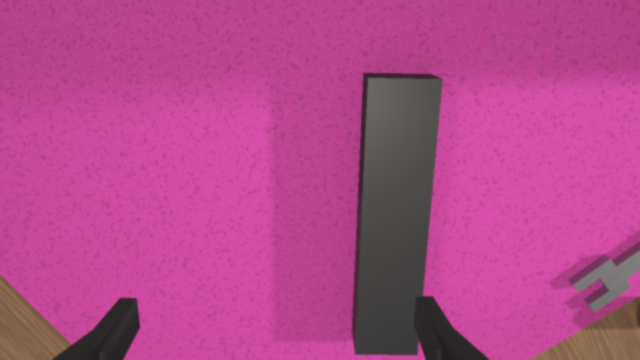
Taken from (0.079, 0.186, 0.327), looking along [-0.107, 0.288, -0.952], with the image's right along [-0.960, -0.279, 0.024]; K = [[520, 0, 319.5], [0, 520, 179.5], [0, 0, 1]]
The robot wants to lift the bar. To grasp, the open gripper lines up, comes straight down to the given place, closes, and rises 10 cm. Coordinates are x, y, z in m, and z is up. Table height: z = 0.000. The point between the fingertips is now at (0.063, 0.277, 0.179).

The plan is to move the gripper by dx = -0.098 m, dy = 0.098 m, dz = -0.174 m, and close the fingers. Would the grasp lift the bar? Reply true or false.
true

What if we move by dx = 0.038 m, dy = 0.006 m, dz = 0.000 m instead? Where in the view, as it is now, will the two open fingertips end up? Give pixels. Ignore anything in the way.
(14, 301) and (295, 299)

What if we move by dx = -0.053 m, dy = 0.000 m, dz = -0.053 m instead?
(300, 273) and (506, 273)
